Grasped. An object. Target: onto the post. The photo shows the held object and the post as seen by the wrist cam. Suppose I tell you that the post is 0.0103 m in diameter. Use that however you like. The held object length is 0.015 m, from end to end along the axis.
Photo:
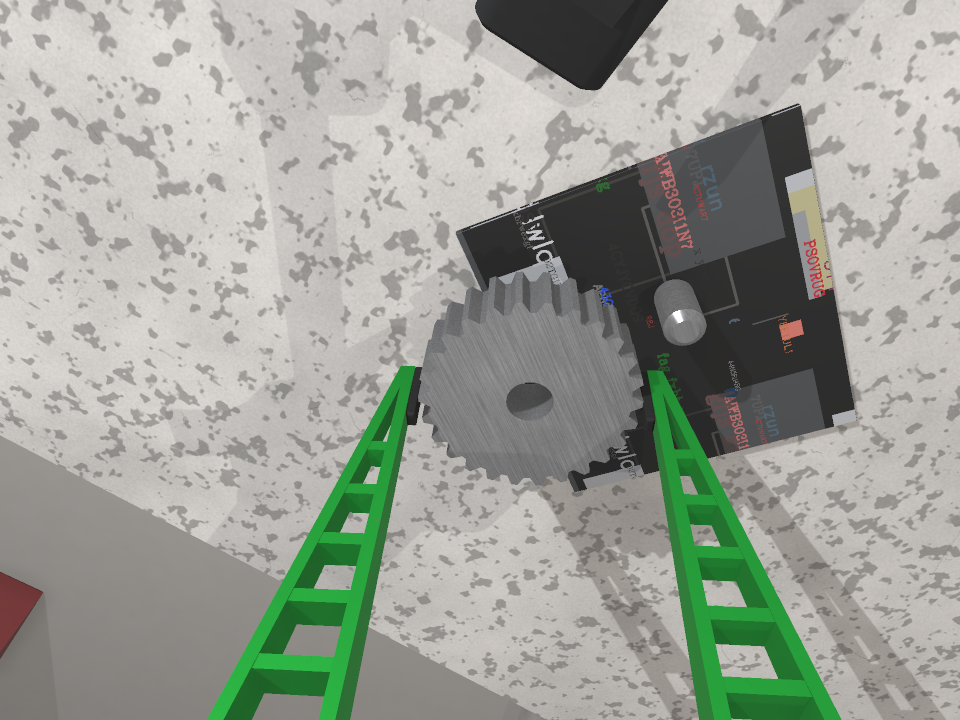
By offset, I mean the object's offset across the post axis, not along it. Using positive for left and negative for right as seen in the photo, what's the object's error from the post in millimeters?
+38 mm

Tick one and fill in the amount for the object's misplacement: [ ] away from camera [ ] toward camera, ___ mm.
Away from camera, 2 mm
